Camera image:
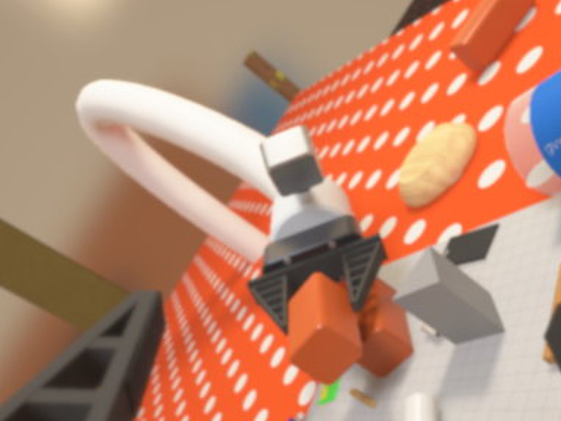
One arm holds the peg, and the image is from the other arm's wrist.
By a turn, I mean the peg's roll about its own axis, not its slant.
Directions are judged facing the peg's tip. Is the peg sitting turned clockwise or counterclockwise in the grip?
Counterclockwise

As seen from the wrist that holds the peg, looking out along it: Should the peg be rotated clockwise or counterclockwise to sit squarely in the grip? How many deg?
Counterclockwise, 31 deg

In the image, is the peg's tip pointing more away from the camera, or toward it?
Toward
